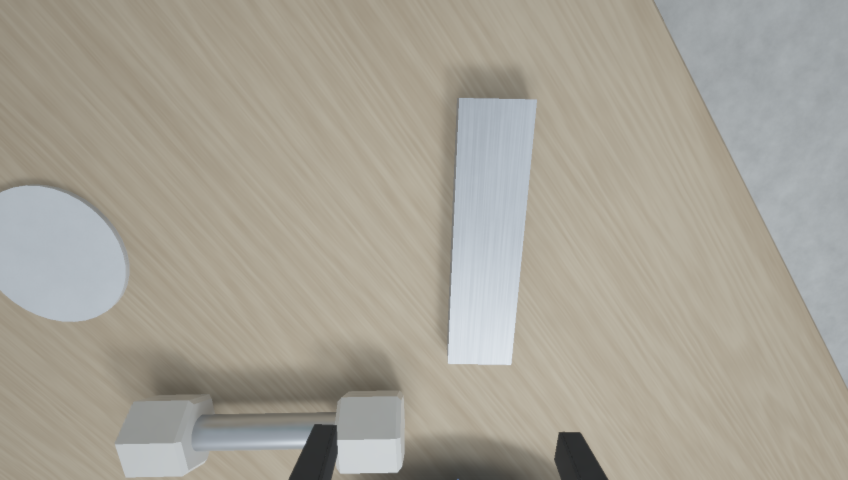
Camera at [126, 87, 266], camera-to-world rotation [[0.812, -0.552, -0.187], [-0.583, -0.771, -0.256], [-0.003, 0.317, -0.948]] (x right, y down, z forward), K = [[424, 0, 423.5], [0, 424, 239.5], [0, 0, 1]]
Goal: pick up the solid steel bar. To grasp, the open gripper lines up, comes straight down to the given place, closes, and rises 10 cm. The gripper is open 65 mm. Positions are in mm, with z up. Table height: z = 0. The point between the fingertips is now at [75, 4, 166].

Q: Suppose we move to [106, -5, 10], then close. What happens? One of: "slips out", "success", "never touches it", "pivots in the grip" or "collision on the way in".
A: success

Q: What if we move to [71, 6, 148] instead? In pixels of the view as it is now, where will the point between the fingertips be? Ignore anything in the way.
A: [432, 402]

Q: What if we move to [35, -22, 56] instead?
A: [406, 357]
